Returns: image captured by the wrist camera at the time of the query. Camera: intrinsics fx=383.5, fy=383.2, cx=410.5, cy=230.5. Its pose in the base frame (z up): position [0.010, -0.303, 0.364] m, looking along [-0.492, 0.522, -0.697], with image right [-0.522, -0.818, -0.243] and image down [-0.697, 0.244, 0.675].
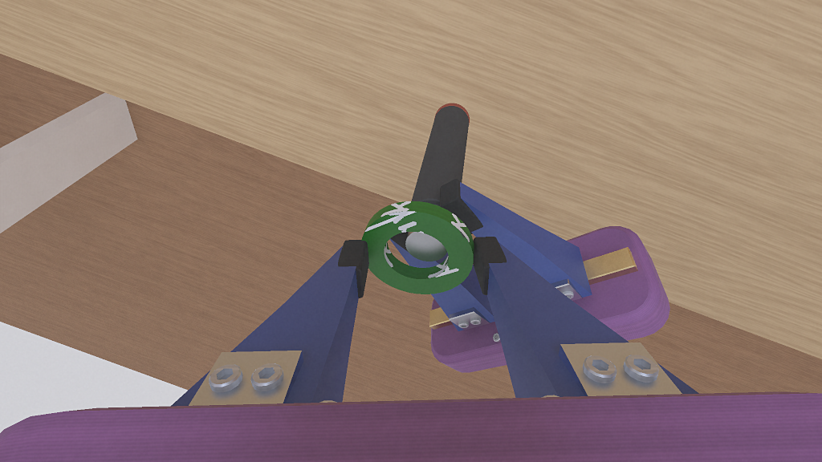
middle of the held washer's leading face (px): (418, 245)
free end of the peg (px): (426, 246)
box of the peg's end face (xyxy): [405, 229, 447, 261]
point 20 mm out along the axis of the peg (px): (419, 282)
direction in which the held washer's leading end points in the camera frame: [0.17, -0.64, 0.75]
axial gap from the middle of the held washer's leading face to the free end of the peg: 2.2 mm
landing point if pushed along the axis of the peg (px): (419, 241)
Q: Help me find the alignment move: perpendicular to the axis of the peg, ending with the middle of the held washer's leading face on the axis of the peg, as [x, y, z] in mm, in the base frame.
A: [-3.3, -1.5, -0.1]
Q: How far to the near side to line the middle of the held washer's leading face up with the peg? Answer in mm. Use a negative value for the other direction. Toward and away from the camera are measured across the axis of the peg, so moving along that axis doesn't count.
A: -1.6
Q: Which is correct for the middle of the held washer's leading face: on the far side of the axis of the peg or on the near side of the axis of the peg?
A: near side
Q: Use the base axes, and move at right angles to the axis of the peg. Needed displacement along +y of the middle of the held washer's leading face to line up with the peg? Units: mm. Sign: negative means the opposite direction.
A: -1.5
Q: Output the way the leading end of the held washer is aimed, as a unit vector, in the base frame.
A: [-0.01, 0.10, -1.00]
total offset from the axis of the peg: 3.7 mm
